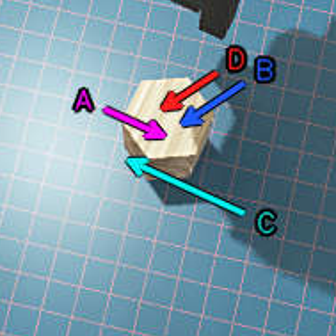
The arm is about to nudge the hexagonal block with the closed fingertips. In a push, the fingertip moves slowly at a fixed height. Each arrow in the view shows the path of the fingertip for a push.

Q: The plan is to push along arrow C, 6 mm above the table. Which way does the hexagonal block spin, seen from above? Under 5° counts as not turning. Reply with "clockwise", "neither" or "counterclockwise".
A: clockwise
